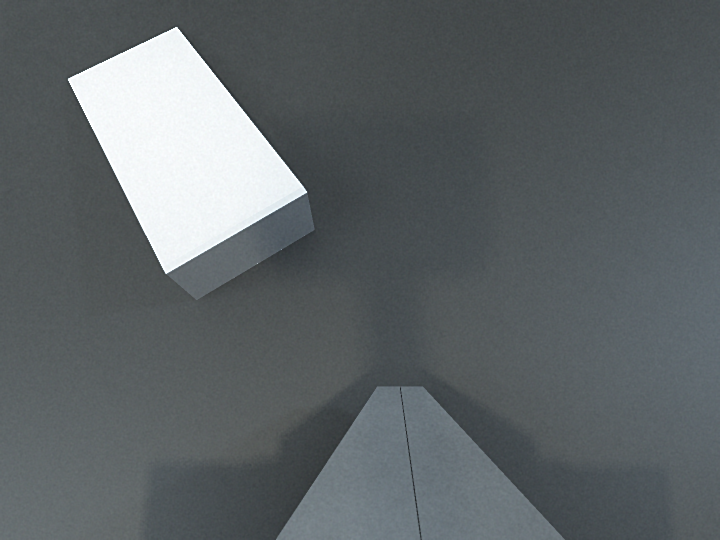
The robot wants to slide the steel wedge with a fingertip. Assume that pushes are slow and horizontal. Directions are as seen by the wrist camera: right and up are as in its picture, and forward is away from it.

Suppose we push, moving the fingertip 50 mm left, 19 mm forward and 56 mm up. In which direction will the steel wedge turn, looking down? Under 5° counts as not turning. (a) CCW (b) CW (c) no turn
c
